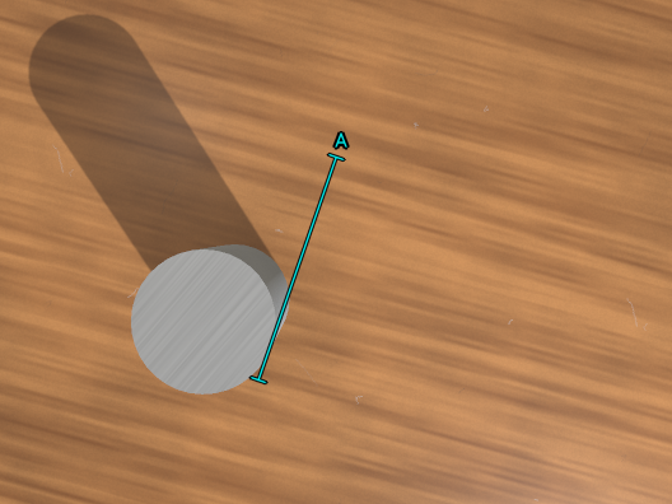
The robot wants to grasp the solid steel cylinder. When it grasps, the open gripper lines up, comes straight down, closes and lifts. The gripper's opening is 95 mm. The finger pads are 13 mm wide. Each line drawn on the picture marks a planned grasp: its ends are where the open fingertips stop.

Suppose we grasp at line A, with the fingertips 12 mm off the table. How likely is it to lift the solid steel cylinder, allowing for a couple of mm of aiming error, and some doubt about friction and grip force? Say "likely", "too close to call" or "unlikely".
unlikely
